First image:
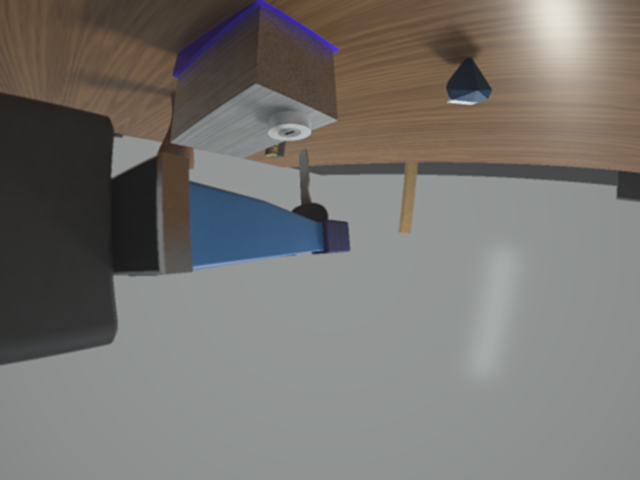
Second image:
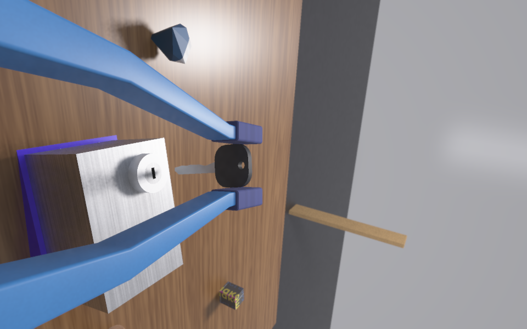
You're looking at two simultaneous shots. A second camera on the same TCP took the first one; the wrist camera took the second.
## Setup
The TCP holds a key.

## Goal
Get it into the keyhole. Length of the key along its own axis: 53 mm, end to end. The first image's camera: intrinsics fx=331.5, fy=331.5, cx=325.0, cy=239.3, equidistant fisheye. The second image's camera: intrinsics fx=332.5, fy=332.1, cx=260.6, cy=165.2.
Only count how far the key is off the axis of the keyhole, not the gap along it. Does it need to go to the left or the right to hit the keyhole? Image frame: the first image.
left
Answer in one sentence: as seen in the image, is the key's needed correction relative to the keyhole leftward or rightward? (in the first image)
Its needed correction is leftward.
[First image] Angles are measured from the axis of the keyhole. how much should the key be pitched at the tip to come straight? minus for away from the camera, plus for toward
+5.1°
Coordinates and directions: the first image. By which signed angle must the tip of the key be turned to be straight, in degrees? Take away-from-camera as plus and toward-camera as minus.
-5.1°
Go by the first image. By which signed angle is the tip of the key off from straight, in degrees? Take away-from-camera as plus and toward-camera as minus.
+5.1°
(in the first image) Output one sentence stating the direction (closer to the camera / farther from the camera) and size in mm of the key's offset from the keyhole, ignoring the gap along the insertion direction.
The key is 8.1 mm farther from the camera.
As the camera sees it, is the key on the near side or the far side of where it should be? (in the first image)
the far side
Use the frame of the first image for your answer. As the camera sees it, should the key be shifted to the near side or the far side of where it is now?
the near side
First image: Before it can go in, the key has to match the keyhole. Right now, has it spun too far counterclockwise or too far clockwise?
clockwise
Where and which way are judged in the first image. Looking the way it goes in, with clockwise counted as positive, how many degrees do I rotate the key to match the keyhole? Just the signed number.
-12.0
